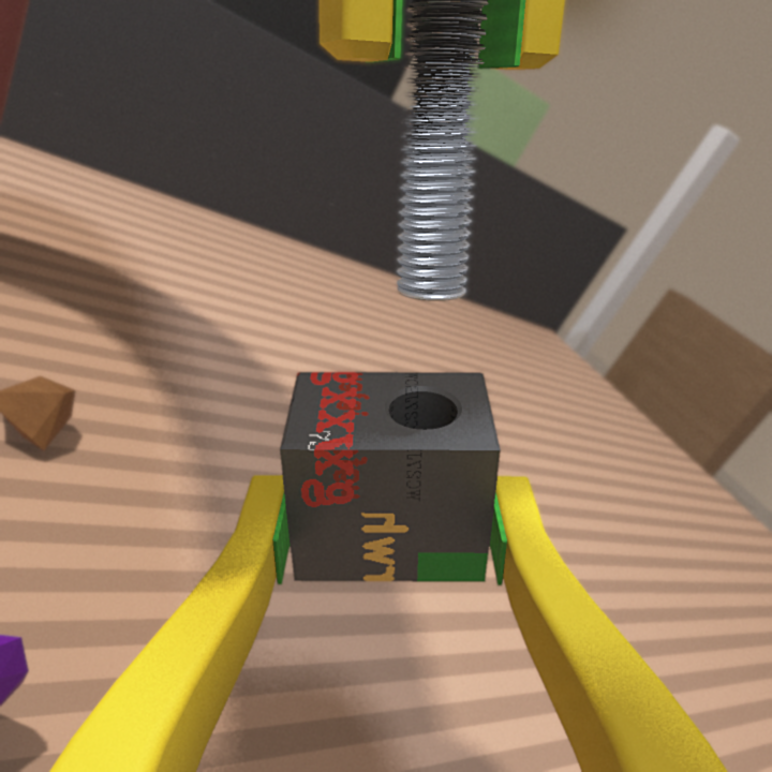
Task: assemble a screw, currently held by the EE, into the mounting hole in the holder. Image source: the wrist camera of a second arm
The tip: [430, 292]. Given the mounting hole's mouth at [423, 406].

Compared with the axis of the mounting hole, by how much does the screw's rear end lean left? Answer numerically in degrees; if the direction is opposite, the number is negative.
-1

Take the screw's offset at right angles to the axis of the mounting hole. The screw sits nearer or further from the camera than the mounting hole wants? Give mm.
Nearer, 2.3 mm.

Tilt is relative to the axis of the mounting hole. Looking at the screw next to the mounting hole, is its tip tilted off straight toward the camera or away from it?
Its tip is tilted off toward the camera.

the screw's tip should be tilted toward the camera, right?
no

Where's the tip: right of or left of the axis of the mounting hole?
Right

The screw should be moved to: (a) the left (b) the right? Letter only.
a

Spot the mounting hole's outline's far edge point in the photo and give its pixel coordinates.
[424, 388]

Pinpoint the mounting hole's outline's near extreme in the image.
[422, 427]

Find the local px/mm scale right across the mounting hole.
5.3

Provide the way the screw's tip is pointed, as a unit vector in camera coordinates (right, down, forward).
[-0.03, 0.92, 0.39]

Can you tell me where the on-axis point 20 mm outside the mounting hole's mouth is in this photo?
[426, 312]

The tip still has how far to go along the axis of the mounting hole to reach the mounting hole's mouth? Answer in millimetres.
24.8 mm

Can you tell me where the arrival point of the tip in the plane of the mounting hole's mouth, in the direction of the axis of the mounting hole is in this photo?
[426, 413]

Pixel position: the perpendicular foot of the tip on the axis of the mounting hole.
[427, 286]
